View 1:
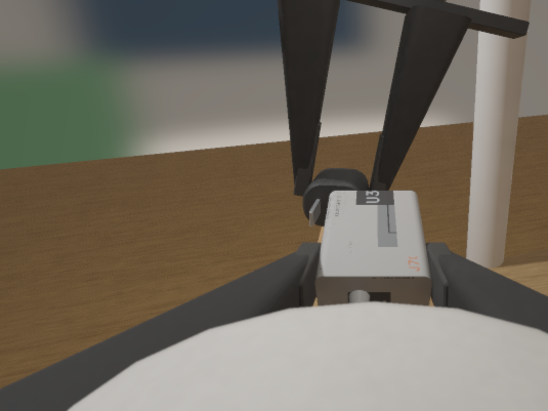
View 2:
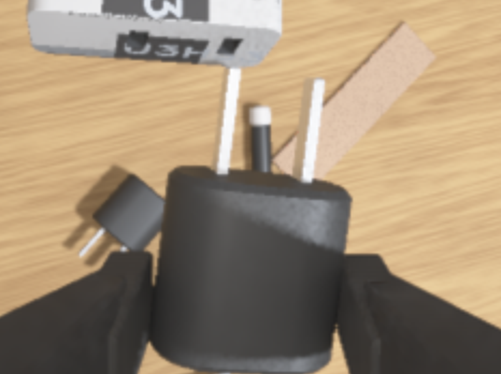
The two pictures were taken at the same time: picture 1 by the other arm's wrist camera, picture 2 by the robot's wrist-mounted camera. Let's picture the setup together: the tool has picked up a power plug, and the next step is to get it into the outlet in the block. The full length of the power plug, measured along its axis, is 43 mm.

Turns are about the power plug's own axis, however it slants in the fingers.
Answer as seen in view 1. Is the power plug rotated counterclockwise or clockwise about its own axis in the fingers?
counterclockwise
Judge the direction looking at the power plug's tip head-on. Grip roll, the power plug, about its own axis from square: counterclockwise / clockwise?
counterclockwise
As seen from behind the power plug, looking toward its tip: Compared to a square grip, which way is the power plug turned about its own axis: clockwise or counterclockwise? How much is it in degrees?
clockwise, 11 degrees
